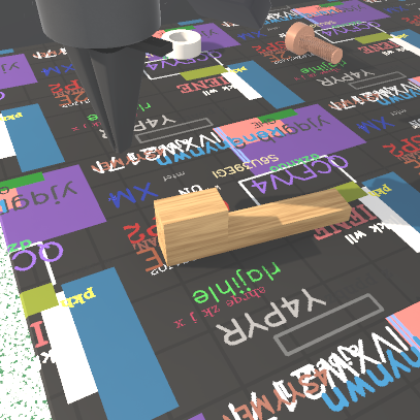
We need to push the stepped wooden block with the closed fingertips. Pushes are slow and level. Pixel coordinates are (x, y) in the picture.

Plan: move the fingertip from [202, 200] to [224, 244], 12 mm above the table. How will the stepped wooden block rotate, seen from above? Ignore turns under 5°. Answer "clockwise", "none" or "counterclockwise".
counterclockwise
